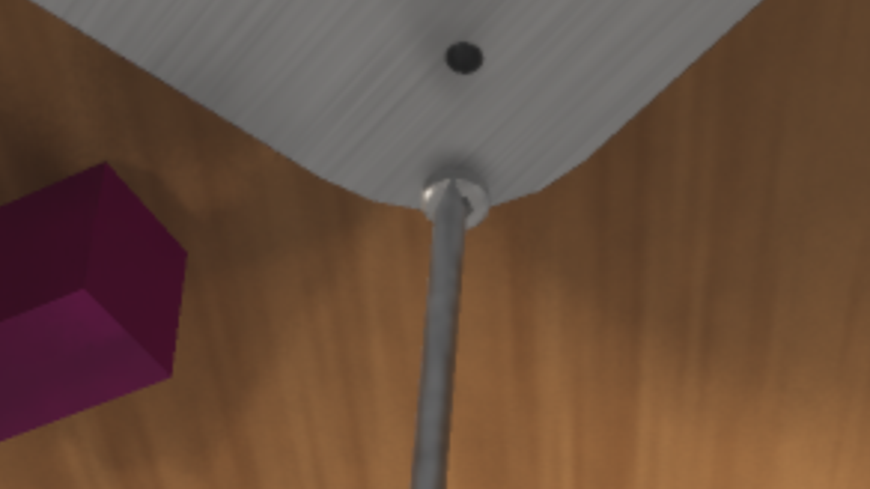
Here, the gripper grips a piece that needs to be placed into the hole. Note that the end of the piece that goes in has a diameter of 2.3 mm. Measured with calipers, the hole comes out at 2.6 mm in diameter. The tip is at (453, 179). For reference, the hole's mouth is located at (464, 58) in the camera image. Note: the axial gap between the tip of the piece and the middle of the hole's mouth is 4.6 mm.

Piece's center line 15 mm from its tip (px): (439, 346)
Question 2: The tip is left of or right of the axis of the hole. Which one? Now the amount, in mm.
0.6 mm left
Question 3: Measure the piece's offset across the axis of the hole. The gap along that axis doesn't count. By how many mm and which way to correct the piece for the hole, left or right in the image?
0.6 mm right
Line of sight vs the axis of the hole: 38 degrees
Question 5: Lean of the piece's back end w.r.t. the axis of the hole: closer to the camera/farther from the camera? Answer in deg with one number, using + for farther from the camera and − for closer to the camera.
3
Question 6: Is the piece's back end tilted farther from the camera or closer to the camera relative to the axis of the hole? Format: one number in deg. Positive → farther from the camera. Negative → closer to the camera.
3
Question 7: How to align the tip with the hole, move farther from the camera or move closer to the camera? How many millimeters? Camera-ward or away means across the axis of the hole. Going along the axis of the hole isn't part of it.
6.4 mm closer
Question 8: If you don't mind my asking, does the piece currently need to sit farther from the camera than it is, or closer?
closer
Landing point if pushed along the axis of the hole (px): (454, 133)
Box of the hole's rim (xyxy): [445, 42, 483, 74]
